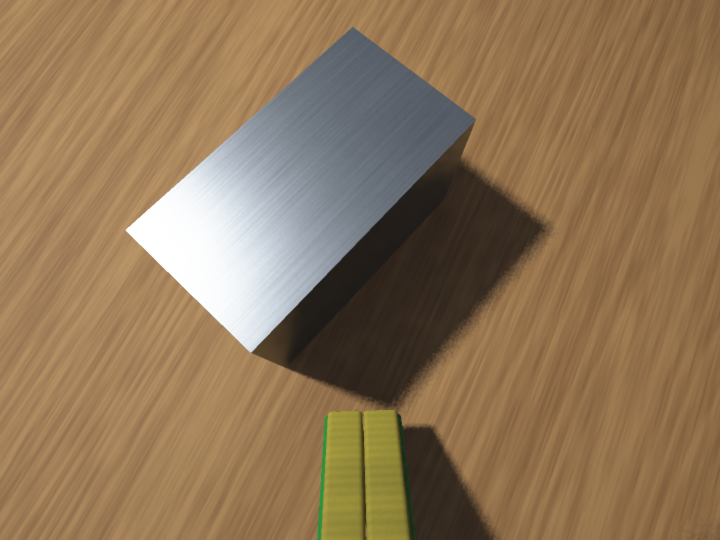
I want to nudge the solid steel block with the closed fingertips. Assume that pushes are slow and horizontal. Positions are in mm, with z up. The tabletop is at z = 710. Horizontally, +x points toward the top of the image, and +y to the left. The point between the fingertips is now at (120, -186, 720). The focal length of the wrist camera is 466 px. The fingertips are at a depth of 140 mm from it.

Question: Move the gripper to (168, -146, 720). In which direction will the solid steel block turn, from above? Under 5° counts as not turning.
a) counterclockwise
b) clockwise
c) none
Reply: b
